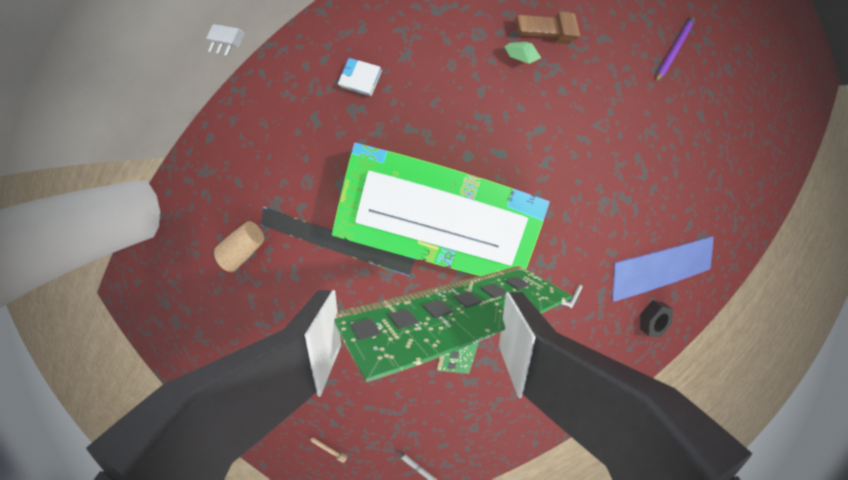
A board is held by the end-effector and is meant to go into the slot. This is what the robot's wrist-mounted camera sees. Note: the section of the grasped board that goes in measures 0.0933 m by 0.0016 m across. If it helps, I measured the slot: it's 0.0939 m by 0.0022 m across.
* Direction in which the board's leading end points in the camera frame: [-0.50, -0.34, 0.79]
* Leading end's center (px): (440, 287)
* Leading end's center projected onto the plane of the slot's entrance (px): (432, 239)
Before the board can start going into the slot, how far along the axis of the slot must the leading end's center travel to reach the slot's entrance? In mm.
Can't tell exactly from nearly end-on: roughly 79 to 101 mm. A side view would help.
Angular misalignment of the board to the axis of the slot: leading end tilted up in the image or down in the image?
Up
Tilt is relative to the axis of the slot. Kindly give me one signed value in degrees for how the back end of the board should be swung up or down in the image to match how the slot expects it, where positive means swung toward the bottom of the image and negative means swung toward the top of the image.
-8°
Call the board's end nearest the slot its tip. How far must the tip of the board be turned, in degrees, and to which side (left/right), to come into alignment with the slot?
30 degrees, right
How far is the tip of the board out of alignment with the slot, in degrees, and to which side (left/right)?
30 degrees, left
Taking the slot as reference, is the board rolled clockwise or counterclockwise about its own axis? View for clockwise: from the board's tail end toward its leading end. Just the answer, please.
Counterclockwise
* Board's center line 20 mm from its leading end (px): (469, 312)
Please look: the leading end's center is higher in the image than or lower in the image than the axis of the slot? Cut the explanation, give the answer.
Lower
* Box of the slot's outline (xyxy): [370, 209, 496, 247]
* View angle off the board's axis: 45°
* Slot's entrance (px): (434, 228)
